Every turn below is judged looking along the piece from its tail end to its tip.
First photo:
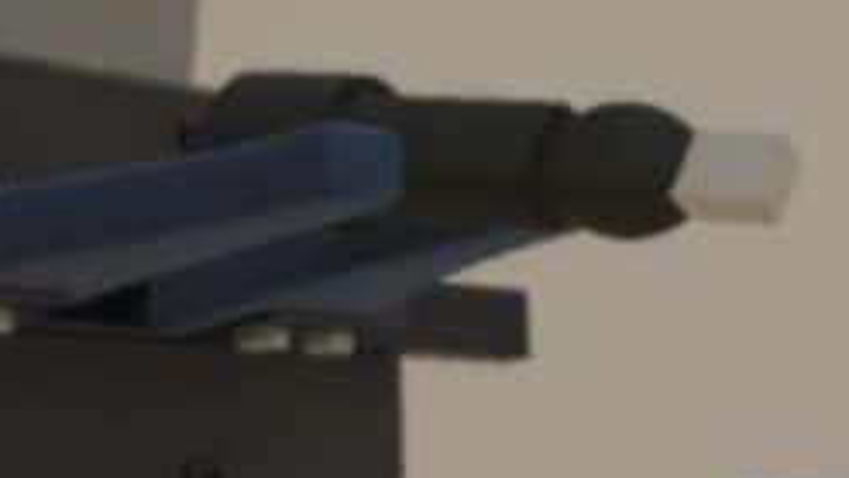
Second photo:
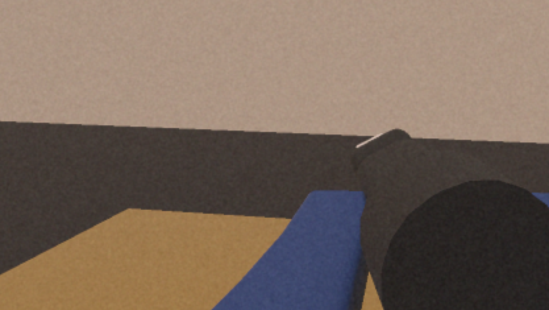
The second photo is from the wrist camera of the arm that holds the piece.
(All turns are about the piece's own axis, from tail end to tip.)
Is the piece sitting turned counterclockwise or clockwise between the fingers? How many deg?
26.7 deg counterclockwise
